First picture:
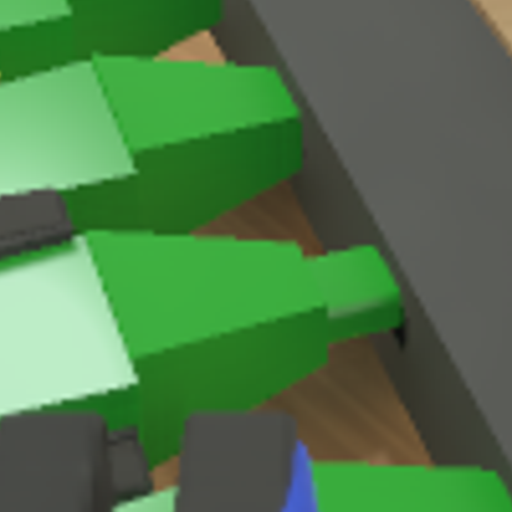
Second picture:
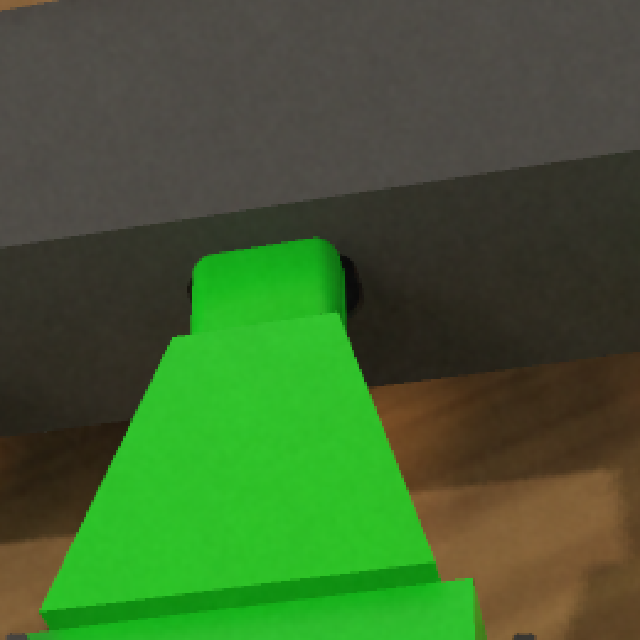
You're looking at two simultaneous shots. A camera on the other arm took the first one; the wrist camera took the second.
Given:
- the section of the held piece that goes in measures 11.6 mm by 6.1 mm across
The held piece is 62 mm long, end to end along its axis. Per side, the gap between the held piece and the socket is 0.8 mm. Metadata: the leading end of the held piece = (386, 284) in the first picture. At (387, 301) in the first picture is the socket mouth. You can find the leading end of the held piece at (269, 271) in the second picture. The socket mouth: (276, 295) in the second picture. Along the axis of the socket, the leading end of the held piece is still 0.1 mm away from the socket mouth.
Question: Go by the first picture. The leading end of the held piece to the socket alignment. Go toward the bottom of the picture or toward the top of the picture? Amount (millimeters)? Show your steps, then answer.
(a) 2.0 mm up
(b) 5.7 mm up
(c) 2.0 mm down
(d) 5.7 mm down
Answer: Leading end at (386, 284), socket at (387, 301)
Gap along the axis ≈ 0.1 mm
Pushed straight in, it lands at (387, 284)
Its miss has a component of 15.7 px toward the top of the picture
Scale that way ≈ 7.73 px/mm
Offset = 15.7 / 7.73 = 2.0 mm
Answer: c
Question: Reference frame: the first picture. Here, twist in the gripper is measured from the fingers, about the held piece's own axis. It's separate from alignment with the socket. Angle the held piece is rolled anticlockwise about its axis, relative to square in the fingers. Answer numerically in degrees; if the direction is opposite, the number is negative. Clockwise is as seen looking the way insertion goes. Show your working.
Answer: Across its leading end, its midline runs from (386, 301) to (387, 267)
Square in the fingers, that would run from (384, 298) to (388, 271)
So it's rolled about 13° anticlockwise
Answer: +13
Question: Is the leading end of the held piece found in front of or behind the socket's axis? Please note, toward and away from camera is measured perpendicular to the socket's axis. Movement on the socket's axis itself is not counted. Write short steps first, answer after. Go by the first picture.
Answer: The first picture: leading end at (386, 284), socket at (387, 301)
The second picture: leading end at (269, 271), socket at (276, 295)
Let g be the gap along the axis, d the offset away from the first picture's camera, and s the offset downward in the first picture
s ≈ -2.0 mm
In the first picture it looks -0.4 mm out along the axis: 0.96 g + 0.26 d = -0.4
In the second picture it looks -0.5 mm across the axis (right is positive): -0.56 d + 0.83 s = -0.5
Solving: g = 0.1 mm, d = -2.1 mm
Answer: in front
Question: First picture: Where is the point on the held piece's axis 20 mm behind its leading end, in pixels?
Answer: (237, 320)
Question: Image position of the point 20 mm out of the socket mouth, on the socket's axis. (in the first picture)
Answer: (239, 336)
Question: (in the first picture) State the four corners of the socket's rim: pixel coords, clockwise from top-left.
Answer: (370, 246), (406, 312), (404, 356), (369, 290)
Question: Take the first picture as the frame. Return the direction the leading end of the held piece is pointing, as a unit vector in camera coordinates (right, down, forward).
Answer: [0.94, -0.25, 0.23]
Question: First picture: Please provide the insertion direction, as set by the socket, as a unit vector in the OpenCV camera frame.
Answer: [0.94, -0.25, 0.23]
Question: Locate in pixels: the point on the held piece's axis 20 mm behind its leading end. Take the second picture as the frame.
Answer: (269, 472)
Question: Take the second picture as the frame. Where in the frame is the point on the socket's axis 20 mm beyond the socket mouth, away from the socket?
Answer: (276, 494)
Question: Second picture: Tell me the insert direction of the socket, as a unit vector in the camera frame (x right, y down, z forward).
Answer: [0.00, -0.76, 0.65]
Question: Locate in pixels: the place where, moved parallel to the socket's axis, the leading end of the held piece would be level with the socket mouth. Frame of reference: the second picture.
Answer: (269, 270)
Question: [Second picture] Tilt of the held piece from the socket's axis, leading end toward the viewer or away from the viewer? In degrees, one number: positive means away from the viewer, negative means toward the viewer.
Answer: 0
